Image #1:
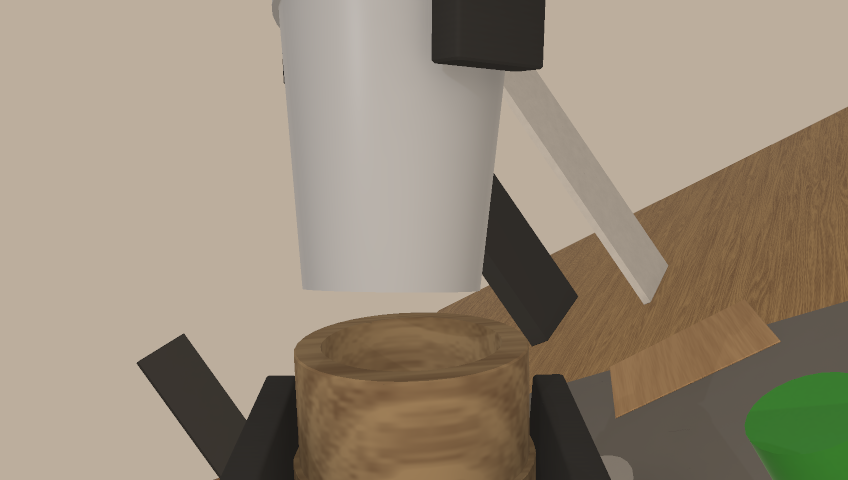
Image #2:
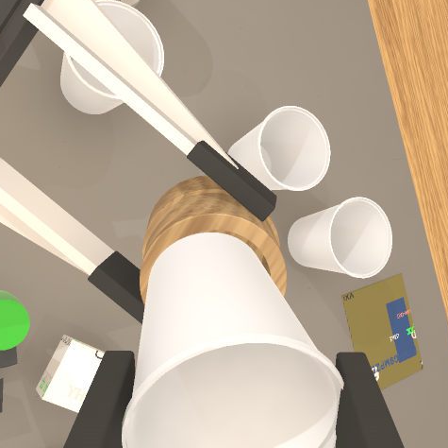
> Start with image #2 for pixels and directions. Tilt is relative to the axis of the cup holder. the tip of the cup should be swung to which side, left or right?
right
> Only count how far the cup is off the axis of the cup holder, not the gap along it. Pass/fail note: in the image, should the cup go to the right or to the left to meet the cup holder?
To the right
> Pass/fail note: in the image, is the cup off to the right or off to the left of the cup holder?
Off to the left
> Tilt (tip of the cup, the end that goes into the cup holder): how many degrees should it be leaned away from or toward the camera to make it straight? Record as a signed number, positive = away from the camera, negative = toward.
8°
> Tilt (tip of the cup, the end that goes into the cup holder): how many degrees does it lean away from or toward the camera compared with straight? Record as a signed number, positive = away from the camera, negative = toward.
-8°
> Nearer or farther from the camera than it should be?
nearer
